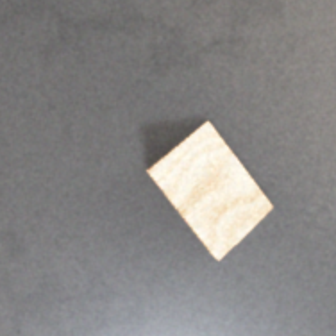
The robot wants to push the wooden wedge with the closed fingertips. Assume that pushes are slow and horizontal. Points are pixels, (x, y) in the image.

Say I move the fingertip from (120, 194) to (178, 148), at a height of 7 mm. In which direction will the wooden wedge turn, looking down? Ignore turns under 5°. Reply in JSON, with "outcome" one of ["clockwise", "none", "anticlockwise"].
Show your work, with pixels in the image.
In the image, it goes mostly right.
The center of mass is at (203, 195).
The push's line passes above the center of mass.
Pushing right, above the center of mass, turns it clockwise.
Answer: {"outcome": "clockwise"}
